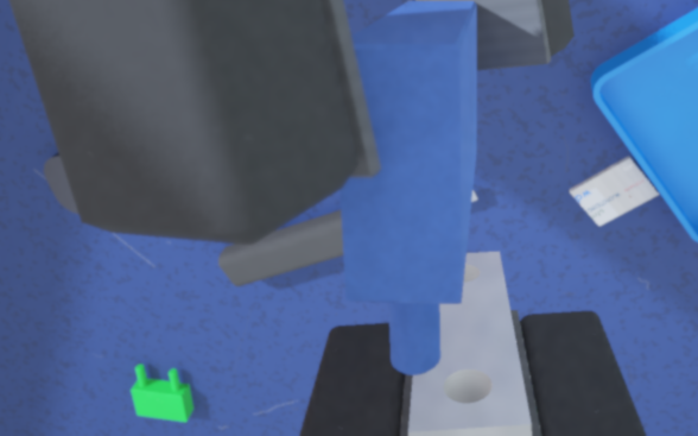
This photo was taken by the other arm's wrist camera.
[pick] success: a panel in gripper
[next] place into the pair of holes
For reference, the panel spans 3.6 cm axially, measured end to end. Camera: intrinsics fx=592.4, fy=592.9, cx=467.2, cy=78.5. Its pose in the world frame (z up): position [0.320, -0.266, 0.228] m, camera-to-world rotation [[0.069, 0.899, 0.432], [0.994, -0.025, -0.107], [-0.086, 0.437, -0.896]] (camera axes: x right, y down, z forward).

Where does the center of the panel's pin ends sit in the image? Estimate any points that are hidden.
[430, 286]

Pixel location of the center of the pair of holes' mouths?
[464, 320]

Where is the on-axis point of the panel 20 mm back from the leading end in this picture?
[428, 143]

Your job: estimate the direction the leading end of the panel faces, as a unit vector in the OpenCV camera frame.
[0.00, 0.98, 0.22]

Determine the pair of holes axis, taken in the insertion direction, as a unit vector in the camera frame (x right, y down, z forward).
[0.04, 0.98, 0.19]

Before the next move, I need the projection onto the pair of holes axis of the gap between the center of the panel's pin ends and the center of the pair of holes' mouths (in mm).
13

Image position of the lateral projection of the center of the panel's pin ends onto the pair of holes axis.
[460, 243]

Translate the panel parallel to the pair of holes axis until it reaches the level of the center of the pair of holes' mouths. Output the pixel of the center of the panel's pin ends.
[436, 373]

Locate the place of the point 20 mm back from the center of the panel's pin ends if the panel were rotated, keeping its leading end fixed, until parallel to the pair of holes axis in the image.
[421, 142]

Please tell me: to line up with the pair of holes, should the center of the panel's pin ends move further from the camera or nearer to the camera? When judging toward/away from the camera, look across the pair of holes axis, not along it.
further

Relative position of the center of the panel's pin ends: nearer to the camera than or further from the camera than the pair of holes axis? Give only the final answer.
nearer

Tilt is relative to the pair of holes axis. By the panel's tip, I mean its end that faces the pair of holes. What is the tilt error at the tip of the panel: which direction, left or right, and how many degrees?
Left, 2°

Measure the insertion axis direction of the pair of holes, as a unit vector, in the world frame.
[0.97, 0.00, 0.26]

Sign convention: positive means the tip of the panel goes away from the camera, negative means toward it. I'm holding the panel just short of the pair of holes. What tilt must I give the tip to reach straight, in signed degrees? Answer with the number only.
-2

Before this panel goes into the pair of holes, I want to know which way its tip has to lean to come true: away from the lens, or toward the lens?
Toward the lens

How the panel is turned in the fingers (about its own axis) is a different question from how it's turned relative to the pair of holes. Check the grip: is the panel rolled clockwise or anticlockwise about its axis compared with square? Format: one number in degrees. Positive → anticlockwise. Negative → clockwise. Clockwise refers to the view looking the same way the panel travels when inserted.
+25

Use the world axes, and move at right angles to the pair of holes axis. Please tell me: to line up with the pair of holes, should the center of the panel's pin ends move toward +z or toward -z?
-z

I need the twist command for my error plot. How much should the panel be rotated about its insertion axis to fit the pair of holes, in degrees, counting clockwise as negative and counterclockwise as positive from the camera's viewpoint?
5°

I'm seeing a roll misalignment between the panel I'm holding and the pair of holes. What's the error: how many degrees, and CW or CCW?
5° CW

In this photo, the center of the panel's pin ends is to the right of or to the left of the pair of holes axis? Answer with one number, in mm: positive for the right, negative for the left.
-5

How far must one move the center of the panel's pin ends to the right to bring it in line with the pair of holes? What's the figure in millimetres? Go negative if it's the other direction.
+5

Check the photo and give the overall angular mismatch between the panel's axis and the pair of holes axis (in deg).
3
